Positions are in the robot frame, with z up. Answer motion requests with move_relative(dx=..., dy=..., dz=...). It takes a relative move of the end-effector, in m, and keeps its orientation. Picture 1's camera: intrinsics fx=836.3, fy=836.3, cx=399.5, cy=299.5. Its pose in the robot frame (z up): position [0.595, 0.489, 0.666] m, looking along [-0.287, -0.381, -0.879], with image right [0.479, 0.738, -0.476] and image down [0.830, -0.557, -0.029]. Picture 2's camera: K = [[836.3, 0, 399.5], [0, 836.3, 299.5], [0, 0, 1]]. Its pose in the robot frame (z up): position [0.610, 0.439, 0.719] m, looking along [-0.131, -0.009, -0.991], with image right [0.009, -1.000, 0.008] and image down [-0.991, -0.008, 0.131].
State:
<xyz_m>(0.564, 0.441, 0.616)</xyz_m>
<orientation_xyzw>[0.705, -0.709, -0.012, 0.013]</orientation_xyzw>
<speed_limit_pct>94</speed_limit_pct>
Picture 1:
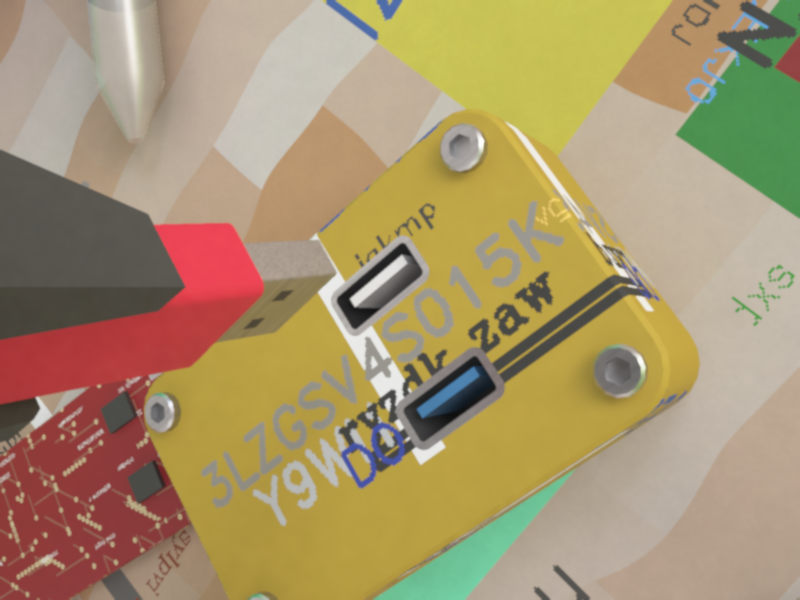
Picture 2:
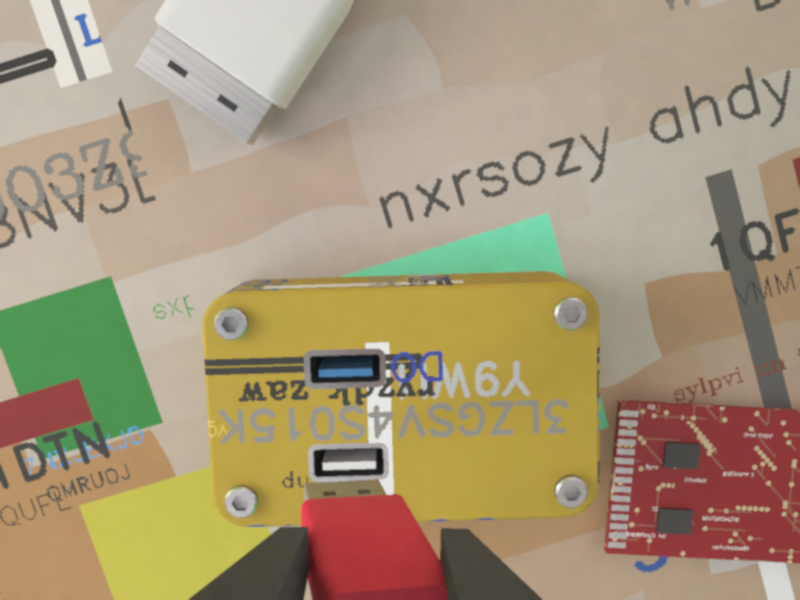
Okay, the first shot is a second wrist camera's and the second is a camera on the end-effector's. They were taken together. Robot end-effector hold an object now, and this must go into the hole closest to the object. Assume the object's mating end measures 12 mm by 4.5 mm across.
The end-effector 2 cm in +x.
move_relative(dx=0.020, dy=0.000, dz=0.000)
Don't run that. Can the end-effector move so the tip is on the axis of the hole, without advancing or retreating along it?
move_relative(dx=-0.001, dy=0.000, dz=0.000)
